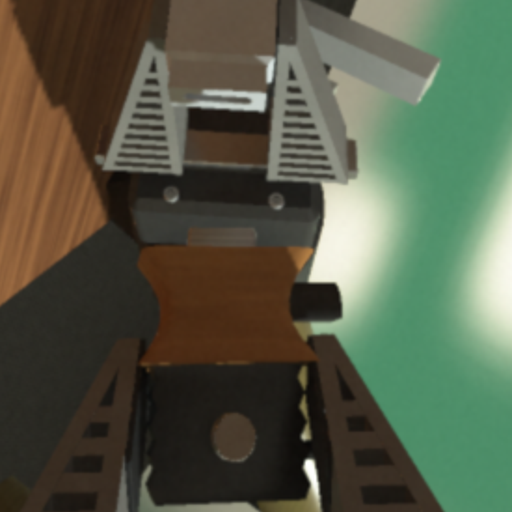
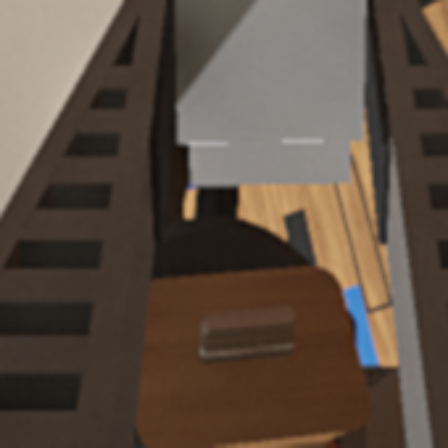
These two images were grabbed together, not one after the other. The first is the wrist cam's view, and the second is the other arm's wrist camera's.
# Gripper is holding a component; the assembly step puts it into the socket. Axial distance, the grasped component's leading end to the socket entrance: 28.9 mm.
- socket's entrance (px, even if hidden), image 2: (270, 153)

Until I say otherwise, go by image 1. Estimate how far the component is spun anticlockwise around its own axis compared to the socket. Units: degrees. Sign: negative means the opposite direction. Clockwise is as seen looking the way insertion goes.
-9.0
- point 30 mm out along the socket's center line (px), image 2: (270, 323)
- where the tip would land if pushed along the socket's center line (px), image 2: (248, 153)

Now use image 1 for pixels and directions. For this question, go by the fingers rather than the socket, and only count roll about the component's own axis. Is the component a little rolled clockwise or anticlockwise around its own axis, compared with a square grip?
clockwise
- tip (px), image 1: (221, 229)
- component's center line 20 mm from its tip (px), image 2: (238, 426)
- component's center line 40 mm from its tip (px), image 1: (225, 455)
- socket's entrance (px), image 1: (217, 99)

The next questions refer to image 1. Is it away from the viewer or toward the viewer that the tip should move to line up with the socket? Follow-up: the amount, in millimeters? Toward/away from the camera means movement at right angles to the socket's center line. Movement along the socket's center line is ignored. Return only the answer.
away, 0.1 mm

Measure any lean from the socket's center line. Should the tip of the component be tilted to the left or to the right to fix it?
The tip should be tilted to the right.

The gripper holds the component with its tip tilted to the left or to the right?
The tip is tilted to the left.
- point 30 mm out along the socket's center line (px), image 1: (206, 233)

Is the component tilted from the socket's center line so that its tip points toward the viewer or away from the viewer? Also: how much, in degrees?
toward, 0.7°

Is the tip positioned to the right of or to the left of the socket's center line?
right

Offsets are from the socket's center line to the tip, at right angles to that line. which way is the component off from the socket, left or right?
right
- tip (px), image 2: (249, 318)
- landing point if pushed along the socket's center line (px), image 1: (230, 100)
